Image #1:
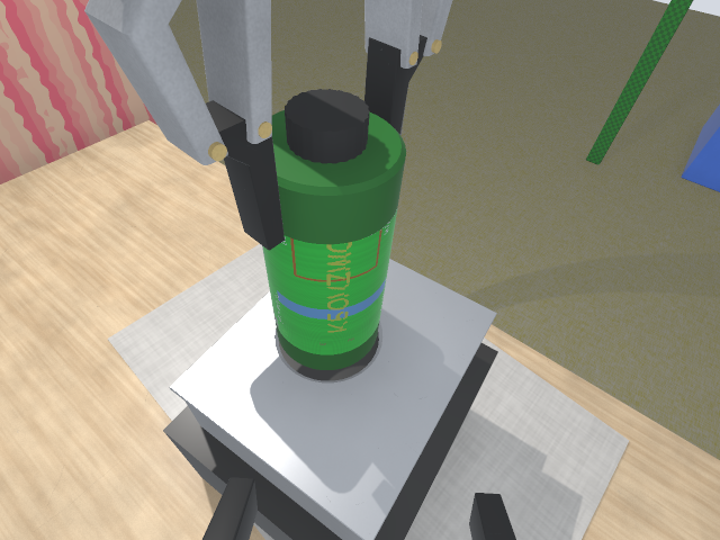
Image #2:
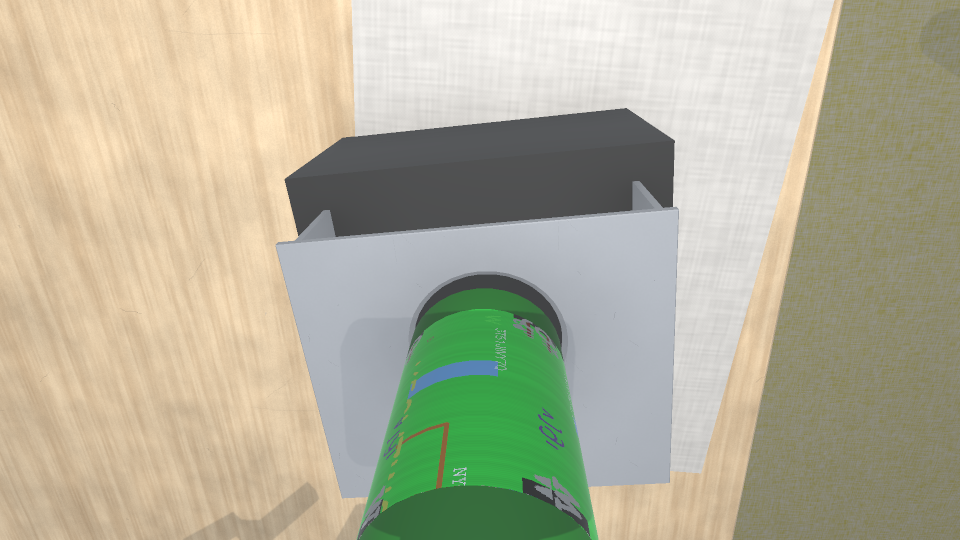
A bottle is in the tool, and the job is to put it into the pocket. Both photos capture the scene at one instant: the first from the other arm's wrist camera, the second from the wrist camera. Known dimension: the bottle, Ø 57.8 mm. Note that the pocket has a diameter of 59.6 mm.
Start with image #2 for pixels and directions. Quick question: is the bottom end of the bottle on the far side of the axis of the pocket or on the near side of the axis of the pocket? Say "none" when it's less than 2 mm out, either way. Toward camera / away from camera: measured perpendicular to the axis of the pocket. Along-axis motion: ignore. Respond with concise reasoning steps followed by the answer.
Image #2: leading end at [485, 353], pocket at [487, 344]
Image #1: leading end at [328, 326], pocket at [329, 332]
Let g be the gap along the axis, d the offset away from image #2's camera, and s the offset to the right in image #2
s ≈ -0.7 mm
In image #2 it looks 3.7 mm out along the axis: 0.52 g + 0.86 d = 3.7
In image #1 it looks 3.7 mm out along the axis: 0.53 g - 0.59 d + 0.6 s = 3.7
Solving: g = 7.5 mm, d = -0.2 mm
Answer: none

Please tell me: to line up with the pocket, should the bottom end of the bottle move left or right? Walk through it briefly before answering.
Leading end at [485, 353], pocket at [487, 344]
Gap along the axis ≈ 7.5 mm
Pushed straight in, it lands at [485, 343]
Its miss has a component of 1.8 px left
Scale that way ≈ 2.51 px/mm
Offset = 1.8 / 2.51 = 0.7 mm
Answer: Right
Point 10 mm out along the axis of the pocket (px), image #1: [329, 323]
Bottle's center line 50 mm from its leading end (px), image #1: [327, 269]
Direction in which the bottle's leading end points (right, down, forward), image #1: [-0.05, 0.66, 0.75]
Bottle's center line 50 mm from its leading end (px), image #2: [482, 442]
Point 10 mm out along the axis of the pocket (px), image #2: [487, 357]
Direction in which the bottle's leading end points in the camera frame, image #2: [0.04, -0.39, 0.92]
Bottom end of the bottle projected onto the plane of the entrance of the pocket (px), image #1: [328, 333]

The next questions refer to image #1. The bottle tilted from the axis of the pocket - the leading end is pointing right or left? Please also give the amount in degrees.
0°

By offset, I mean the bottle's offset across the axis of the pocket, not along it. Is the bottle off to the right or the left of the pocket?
It's off to the left.

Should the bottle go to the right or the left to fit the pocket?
It should go to the right.
